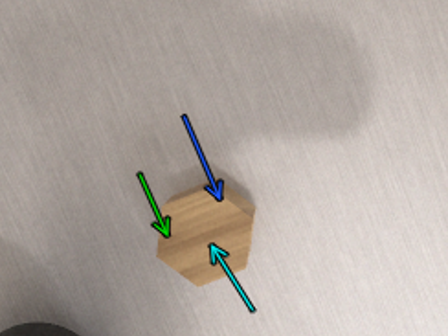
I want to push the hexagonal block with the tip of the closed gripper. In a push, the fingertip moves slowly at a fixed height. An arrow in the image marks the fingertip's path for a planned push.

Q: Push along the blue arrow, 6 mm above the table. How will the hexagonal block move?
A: It slides, and turns clockwise by about 25° (seen from above).

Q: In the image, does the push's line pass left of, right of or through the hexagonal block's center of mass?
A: Right of it

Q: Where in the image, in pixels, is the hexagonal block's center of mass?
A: (207, 231)

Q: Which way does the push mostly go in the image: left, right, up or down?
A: down

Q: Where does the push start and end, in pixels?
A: From (184, 116) to (219, 198)
